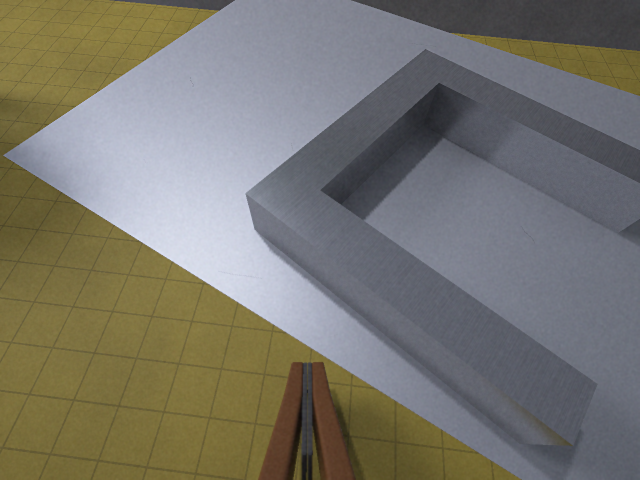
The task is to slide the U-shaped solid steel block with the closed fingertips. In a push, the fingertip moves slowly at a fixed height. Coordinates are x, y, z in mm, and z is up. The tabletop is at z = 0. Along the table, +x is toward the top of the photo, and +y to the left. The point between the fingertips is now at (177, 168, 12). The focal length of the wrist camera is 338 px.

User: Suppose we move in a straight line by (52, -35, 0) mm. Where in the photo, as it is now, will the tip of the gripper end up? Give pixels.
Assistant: (381, 264)

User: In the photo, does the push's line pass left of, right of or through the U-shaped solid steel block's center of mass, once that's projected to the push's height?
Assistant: Through it

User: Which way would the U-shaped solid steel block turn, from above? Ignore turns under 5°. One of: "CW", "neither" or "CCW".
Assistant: neither

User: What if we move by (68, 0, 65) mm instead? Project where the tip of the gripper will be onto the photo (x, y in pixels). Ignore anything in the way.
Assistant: (311, 137)

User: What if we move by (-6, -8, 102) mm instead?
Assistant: (366, 312)

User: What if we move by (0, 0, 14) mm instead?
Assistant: (307, 370)

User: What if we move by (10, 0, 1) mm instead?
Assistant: (308, 349)
